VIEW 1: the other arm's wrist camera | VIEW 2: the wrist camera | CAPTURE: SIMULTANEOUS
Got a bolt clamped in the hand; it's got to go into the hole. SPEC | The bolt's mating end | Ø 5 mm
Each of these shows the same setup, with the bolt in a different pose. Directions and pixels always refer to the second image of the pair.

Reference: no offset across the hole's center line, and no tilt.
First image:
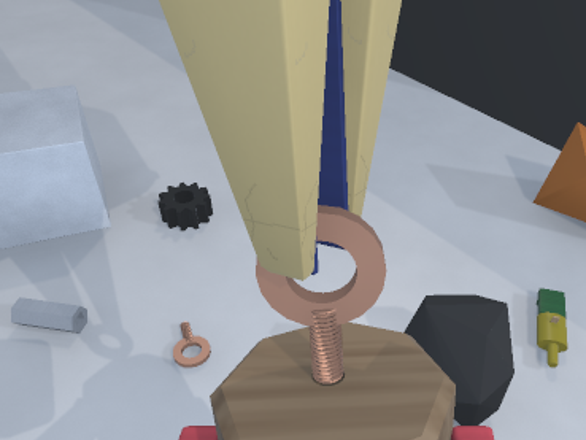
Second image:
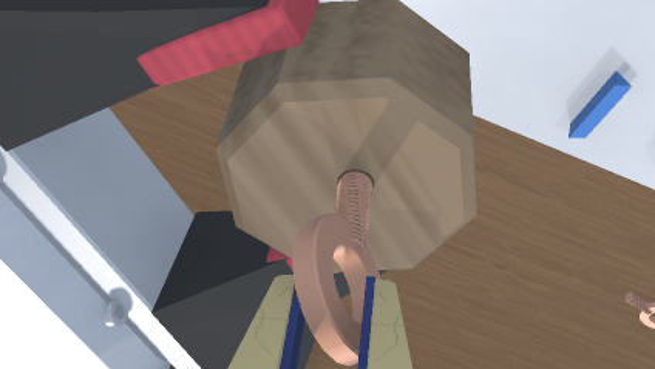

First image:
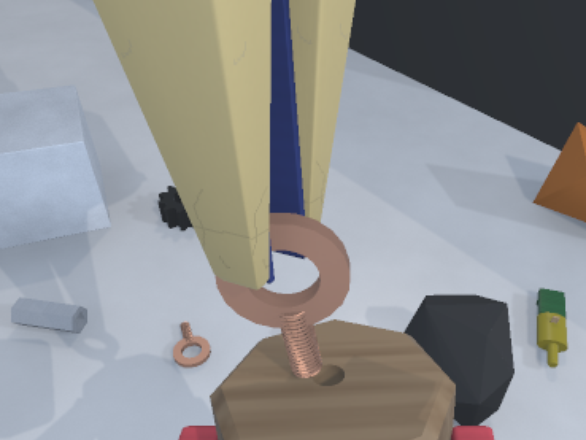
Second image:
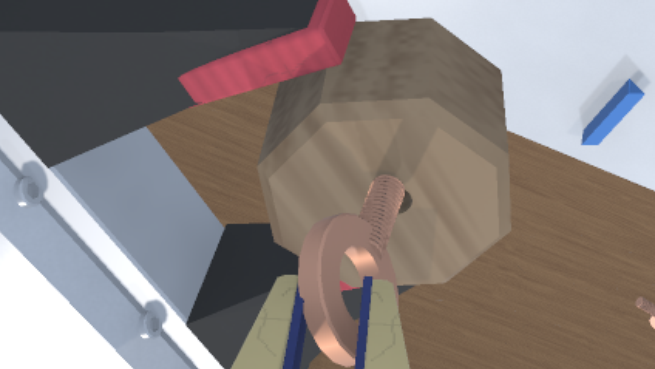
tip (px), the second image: [388, 187]
